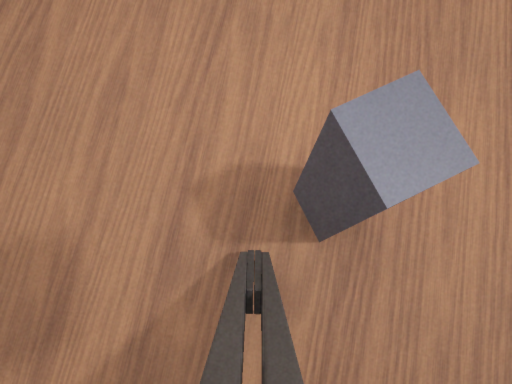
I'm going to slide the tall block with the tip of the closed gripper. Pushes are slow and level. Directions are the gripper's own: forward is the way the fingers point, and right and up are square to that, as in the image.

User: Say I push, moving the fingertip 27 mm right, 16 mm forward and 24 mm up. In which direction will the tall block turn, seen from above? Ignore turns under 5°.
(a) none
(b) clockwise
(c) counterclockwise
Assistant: b
